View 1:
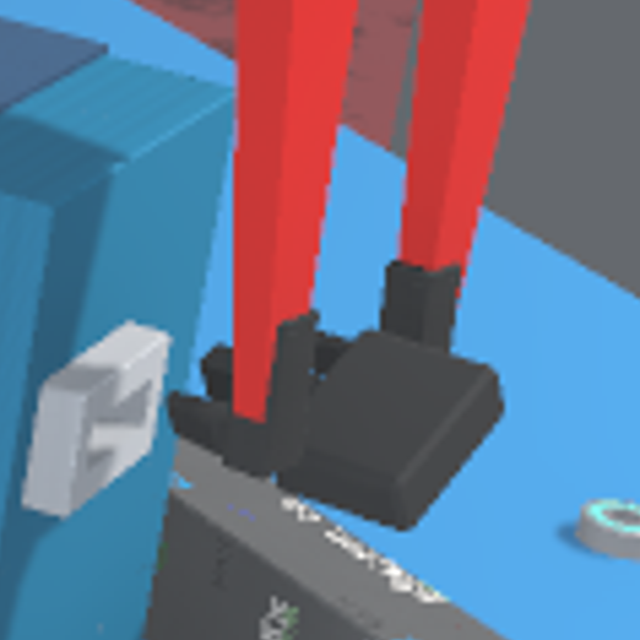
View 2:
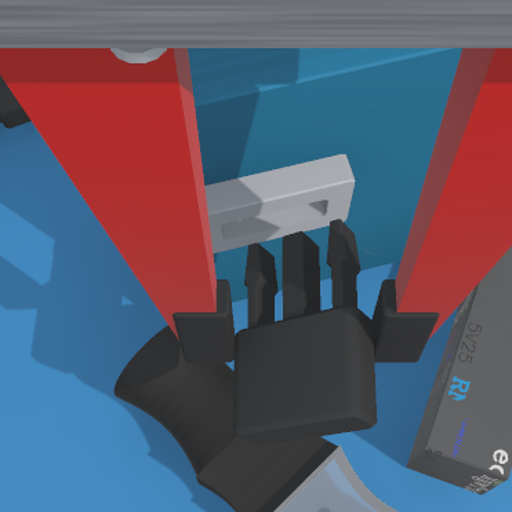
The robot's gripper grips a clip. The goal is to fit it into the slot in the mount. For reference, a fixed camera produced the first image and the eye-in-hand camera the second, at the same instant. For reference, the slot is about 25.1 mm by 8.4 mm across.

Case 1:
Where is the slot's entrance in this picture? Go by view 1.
(119, 424)
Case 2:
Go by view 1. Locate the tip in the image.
(209, 370)
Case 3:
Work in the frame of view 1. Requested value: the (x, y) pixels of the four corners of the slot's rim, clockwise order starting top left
(93, 422), (152, 377), (144, 427), (84, 474)
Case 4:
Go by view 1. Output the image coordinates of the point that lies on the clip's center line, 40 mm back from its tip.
(438, 445)
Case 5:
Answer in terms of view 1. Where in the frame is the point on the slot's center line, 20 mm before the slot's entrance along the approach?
(243, 461)
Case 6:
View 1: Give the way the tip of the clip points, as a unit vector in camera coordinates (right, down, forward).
[-0.75, -0.25, 0.62]
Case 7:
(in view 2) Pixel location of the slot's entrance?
(274, 220)
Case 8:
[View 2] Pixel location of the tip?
(300, 240)
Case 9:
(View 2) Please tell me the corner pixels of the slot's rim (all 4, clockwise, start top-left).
(221, 224), (328, 198), (325, 216), (222, 240)
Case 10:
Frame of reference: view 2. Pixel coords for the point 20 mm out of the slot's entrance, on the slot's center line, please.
(298, 298)
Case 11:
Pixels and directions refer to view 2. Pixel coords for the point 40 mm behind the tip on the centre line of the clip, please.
(303, 419)
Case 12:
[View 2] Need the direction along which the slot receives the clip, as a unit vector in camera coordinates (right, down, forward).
[-0.26, -0.93, 0.27]
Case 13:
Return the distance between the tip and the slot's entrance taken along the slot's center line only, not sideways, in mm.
12 mm
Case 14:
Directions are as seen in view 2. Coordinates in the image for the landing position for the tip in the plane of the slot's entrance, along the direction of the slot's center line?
(286, 192)
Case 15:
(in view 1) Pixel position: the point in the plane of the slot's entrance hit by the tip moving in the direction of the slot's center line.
(137, 349)
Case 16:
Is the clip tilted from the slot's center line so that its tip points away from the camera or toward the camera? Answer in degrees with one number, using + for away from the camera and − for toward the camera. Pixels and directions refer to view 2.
6
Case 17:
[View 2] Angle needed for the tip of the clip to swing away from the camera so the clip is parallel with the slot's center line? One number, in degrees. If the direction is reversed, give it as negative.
-6
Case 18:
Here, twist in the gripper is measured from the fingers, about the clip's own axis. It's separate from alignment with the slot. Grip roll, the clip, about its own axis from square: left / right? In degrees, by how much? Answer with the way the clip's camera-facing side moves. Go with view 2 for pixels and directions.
left, 30°
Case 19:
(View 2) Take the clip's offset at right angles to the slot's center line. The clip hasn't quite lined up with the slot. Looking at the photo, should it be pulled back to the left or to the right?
It should be pulled back to the left.
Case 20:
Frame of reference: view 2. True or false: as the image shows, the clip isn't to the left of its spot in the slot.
True
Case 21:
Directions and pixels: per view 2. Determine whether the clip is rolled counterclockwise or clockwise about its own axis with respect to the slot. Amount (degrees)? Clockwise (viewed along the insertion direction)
counterclockwise, 30°
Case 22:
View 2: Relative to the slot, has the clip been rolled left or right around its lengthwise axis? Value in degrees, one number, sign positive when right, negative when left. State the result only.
-30
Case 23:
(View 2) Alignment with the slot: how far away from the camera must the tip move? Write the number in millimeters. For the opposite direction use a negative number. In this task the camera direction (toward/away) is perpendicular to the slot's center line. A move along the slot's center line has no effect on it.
11
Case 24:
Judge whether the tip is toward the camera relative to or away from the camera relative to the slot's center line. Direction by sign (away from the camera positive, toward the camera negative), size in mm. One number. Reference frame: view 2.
-11
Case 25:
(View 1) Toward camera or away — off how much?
2 mm toward the camera.
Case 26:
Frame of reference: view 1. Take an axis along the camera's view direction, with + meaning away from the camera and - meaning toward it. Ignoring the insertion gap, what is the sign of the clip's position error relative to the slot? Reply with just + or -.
-
